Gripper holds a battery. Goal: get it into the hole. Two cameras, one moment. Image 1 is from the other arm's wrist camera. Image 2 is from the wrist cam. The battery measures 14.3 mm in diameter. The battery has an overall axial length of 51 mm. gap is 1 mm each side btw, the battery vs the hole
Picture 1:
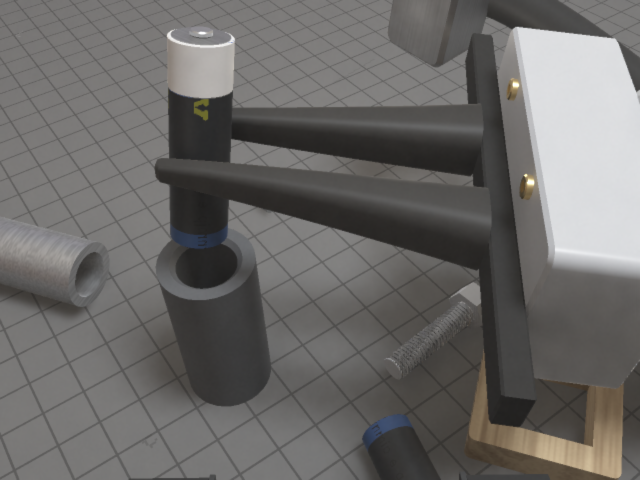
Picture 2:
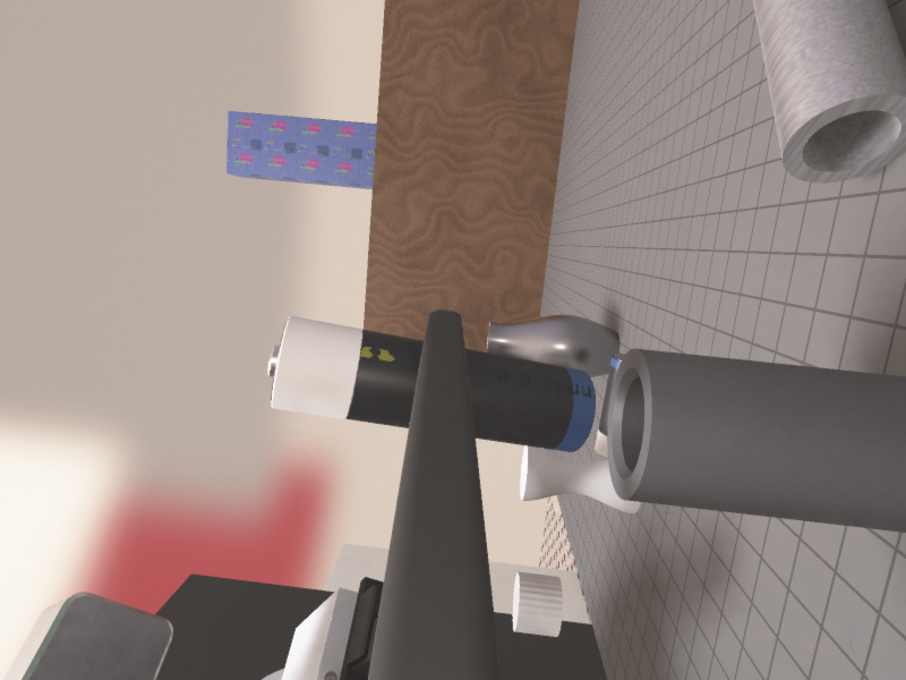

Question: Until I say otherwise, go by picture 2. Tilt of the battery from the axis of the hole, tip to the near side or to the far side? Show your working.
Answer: If it were straight, the battery would be seen about 79° from end-on
It's seen about 63° from end-on
Its back end leans 79 - 63 = 16° to the near side, so its tip points to the far side
So: far side
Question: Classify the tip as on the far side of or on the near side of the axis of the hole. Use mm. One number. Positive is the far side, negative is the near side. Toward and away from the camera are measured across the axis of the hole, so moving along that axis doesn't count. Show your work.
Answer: Picture 2: tip at [576, 411], hole at [626, 422]
Picture 1: tip at [199, 234], hole at [205, 261]
Let g be the gap along the axis, d the offset away from picture 2's camera, and s the offset downward in picture 2
s ≈ -1.1 mm
In picture 2 it looks 8.4 mm out along the axis: 0.96 g + 0.27 d = 8.4
In picture 1 it looks -0.2 mm across the axis (right is positive): -0.81 d + 0.59 s = -0.2
Solving: g = 8.9 mm, d = -0.6 mm
So: -0.6
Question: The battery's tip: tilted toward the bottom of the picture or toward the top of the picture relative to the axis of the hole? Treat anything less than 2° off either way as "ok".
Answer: down
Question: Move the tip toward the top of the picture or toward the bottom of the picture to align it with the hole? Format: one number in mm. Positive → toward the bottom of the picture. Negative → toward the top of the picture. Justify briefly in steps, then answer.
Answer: Tip at [576, 411], hole at [626, 422]
Gap along the axis ≈ 8.9 mm
Pushed straight in, it lands at [628, 416]
Its miss has a component of 6.2 px toward the top of the picture
Scale that way ≈ 5.82 px/mm
Offset = 6.2 / 5.82 = 1.1 mm
So: 1.1
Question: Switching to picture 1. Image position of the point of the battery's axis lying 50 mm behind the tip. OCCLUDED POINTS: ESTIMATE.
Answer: [201, 35]
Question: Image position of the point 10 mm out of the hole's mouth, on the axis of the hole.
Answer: [199, 234]
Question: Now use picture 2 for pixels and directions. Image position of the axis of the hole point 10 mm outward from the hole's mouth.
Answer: [568, 416]
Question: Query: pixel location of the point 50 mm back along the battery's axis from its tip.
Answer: [279, 361]
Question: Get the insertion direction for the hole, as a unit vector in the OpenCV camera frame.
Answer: [0.99, 0.10, -0.04]
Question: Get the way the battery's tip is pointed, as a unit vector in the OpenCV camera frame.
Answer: [0.96, 0.18, 0.22]
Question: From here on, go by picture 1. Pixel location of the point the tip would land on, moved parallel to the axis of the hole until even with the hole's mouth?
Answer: [204, 258]
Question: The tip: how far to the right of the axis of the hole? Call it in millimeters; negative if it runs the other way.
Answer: -0.2
